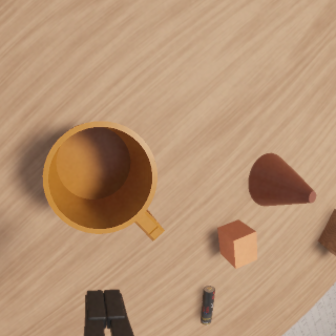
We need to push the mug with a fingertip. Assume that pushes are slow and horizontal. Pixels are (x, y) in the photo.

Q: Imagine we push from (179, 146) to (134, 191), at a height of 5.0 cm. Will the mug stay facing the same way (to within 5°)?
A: No
